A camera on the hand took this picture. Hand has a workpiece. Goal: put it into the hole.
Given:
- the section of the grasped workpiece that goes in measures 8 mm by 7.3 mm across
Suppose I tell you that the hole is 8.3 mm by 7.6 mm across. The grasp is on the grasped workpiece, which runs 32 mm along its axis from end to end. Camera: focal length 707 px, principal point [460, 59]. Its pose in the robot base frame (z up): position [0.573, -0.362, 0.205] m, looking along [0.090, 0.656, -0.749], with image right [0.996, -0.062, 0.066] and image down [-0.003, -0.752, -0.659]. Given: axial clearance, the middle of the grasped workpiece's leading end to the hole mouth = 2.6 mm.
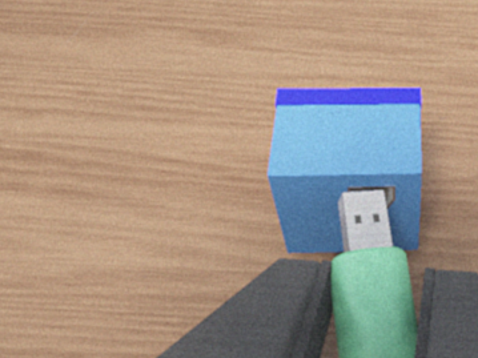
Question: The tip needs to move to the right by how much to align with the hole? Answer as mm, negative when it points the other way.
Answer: 3
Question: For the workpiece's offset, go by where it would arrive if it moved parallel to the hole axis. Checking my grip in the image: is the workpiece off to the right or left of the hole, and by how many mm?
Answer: Left, 3 mm
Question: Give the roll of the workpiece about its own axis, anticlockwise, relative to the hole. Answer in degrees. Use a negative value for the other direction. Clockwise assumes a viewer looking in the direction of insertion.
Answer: -14.9
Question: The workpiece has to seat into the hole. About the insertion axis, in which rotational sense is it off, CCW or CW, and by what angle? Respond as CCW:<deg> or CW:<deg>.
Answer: CW:14.9
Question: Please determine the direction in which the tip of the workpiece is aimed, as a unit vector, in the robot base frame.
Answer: [-0.15, 0.98, 0.14]
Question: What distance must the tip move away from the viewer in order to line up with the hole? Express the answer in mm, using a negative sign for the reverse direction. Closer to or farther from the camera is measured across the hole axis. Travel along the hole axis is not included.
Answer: 4
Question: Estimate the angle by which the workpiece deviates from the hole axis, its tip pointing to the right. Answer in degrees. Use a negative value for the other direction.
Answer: -9.2
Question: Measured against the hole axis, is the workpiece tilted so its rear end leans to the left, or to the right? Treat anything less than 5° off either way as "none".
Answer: right
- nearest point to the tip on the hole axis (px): [371, 208]
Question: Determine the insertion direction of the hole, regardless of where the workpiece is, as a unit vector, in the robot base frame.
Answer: [0.00, 1.00, 0.00]
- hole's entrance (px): [372, 197]
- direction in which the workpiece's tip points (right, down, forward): [-0.20, -0.83, 0.53]
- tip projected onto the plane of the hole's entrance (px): [359, 187]
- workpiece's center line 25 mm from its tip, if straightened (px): [354, 325]
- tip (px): [359, 198]
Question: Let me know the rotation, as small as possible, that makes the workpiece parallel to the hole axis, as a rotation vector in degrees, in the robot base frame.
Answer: [-8, 0, -9]
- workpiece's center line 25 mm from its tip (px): [377, 329]
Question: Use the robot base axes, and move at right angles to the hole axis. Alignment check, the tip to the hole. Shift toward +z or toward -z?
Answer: -z
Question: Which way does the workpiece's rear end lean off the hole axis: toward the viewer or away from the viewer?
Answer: away
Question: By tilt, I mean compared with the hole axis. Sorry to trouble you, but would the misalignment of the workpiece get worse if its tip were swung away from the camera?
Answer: No
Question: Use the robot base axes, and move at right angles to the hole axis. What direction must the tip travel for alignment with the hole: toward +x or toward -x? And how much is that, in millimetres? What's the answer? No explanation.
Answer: +x, 2 mm
